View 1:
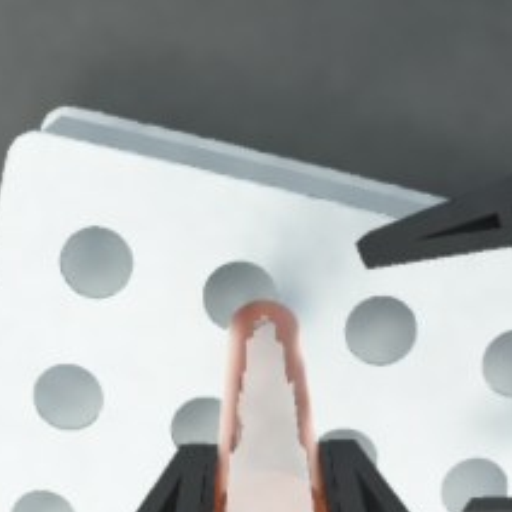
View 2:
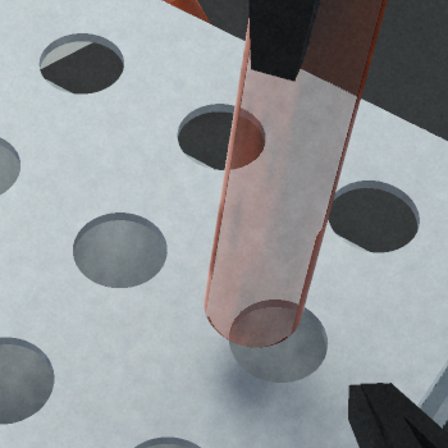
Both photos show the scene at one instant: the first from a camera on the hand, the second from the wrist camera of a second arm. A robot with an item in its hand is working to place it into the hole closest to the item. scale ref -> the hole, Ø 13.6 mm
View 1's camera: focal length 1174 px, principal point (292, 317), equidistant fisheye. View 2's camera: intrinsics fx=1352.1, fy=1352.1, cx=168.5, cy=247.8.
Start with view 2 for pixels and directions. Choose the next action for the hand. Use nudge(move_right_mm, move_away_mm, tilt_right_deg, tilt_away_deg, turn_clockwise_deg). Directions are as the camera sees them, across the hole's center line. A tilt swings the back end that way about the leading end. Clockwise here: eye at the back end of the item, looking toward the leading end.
nudge(4.0, 3.6, -3, 1, 0)

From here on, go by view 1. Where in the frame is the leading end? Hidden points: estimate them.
(263, 334)

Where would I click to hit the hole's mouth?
(239, 297)

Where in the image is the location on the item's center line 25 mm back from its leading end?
(265, 378)

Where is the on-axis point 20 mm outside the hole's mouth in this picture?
(238, 331)

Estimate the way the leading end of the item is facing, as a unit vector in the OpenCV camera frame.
[-0.03, -0.25, 0.97]

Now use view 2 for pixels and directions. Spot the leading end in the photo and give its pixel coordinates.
(252, 309)

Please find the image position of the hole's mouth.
(278, 340)

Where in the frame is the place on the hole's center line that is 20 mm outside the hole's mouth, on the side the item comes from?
(292, 253)

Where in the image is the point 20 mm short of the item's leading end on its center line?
(272, 215)

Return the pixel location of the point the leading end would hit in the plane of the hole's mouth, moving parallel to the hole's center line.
(245, 357)

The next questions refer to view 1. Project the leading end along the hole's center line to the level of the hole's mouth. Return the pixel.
(263, 314)

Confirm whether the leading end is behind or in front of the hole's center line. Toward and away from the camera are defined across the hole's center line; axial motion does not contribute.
Behind

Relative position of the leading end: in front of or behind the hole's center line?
Behind
